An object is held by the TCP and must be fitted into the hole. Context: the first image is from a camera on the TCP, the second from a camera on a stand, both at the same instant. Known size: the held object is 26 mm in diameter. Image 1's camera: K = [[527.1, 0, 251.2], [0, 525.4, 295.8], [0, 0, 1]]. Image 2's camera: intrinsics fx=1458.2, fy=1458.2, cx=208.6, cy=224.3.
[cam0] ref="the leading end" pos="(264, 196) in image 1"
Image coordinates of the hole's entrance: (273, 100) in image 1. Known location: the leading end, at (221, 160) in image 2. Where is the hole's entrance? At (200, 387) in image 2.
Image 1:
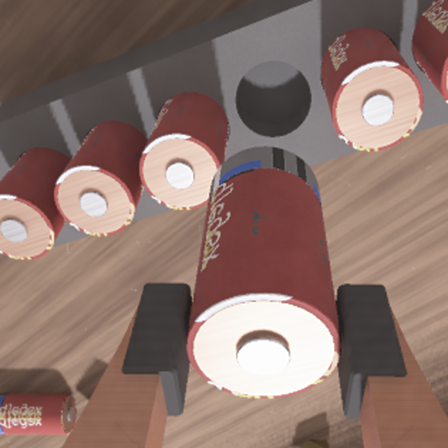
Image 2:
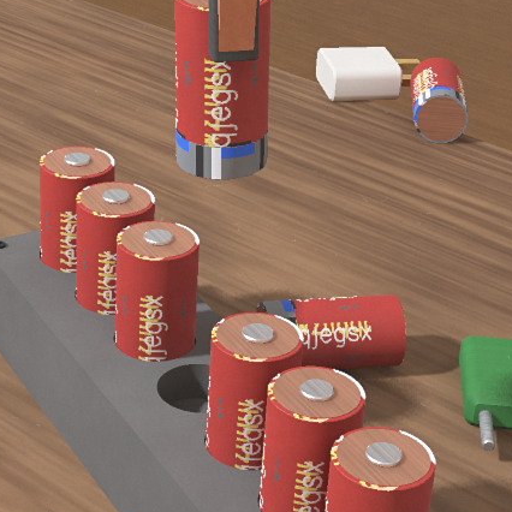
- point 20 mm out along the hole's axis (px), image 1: (273, 122)
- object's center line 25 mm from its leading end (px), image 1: (264, 260)
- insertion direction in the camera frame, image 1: [0.02, -0.63, 0.77]
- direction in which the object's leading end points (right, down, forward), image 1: [0.02, -0.67, 0.75]
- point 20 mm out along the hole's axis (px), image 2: (202, 332)
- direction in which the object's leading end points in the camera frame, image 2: [0.00, 0.88, 0.47]
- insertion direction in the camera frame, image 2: [-0.04, 0.88, 0.47]
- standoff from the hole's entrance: 76.2 mm
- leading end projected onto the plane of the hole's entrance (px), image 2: (209, 381)
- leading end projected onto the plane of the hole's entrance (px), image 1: (265, 90)
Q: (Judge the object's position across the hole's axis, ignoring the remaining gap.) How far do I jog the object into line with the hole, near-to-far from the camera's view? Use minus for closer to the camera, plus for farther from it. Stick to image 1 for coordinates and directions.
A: +3.6 mm
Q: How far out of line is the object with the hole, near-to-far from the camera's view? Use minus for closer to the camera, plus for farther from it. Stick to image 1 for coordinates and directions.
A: -3.6 mm
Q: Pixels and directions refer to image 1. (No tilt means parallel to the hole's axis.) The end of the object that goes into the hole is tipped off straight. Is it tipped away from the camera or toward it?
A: toward
